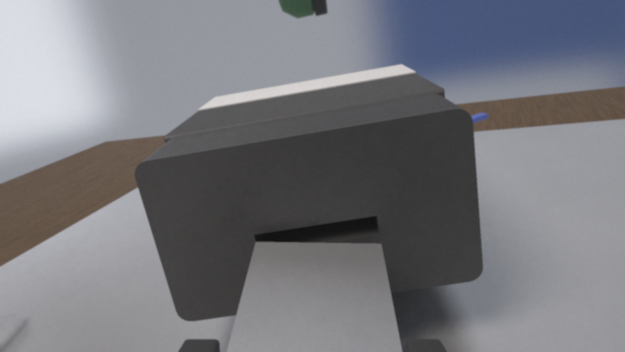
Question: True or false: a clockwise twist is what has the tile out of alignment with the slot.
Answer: True
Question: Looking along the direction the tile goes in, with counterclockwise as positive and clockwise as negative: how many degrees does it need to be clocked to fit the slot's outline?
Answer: 10°
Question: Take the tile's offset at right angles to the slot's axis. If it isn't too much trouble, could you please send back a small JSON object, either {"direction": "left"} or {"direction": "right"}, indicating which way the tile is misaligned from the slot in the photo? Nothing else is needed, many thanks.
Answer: {"direction": "right"}
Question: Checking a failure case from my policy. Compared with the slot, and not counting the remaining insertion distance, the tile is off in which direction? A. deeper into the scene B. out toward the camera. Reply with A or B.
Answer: A
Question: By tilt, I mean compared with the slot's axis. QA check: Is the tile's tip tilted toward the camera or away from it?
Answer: The tip is tilted 6° toward the camera.
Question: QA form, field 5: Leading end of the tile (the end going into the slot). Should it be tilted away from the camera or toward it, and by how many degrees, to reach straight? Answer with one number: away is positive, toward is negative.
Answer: 6°
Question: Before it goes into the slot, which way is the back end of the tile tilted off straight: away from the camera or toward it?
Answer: The back end is tilted 6° away from the camera.
